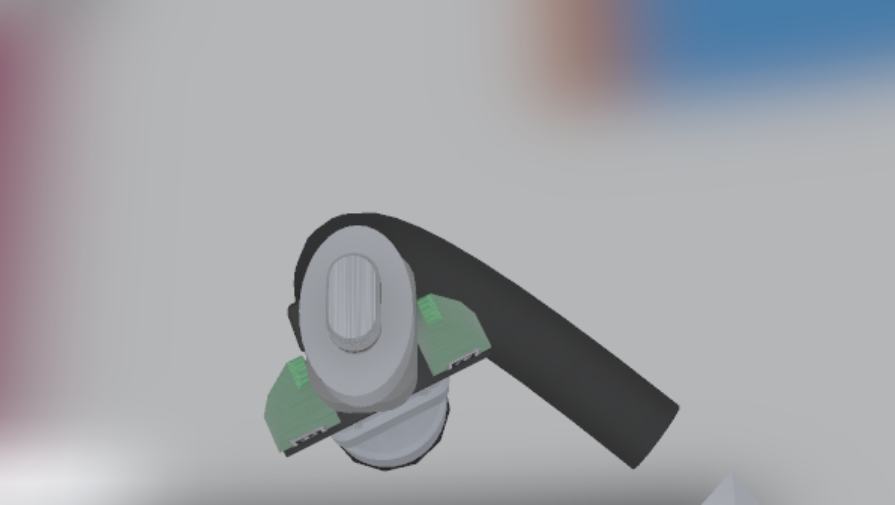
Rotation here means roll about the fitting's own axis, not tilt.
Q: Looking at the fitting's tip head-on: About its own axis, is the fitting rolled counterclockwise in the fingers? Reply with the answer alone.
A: No
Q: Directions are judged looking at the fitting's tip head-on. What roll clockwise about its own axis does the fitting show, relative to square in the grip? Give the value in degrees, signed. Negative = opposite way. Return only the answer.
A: 25
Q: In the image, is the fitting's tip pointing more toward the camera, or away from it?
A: Toward
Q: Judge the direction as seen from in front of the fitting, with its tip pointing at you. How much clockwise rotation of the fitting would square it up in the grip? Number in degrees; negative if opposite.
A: -25
